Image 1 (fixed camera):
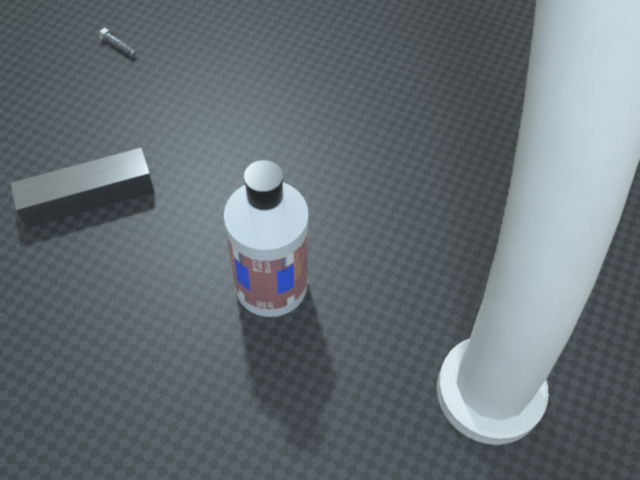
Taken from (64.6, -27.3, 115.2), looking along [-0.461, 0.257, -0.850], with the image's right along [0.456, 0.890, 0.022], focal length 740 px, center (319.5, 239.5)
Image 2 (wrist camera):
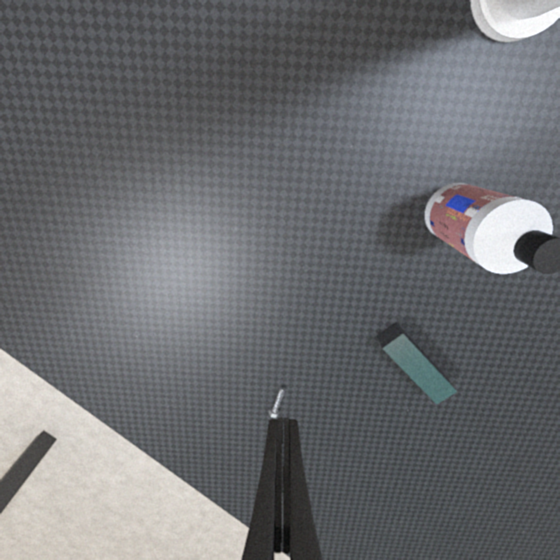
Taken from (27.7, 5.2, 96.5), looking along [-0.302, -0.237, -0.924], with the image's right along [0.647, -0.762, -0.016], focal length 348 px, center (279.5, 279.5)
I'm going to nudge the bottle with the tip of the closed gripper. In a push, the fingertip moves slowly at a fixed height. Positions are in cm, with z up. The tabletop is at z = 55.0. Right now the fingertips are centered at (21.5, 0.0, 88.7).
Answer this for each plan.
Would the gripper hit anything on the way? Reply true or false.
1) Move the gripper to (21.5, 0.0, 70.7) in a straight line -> false
